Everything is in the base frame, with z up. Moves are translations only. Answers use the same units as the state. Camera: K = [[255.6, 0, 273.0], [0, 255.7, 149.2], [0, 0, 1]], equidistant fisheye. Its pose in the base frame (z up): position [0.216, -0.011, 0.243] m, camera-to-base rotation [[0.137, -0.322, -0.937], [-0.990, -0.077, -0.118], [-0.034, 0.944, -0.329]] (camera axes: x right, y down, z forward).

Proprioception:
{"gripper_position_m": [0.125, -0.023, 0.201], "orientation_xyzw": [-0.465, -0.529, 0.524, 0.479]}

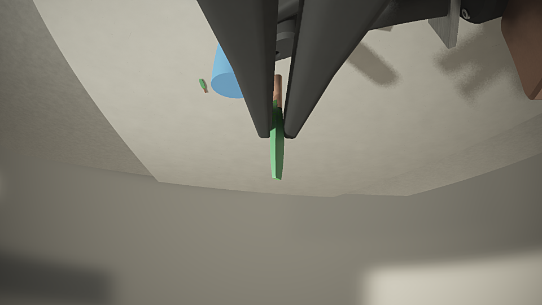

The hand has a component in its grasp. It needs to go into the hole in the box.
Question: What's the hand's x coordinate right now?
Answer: 0.125 m

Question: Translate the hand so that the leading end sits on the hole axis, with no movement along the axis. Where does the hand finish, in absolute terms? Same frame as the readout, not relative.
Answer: [0.133, -0.021, 0.201]

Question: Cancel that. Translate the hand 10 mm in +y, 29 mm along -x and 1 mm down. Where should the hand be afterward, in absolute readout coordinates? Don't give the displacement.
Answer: [0.096, -0.013, 0.200]
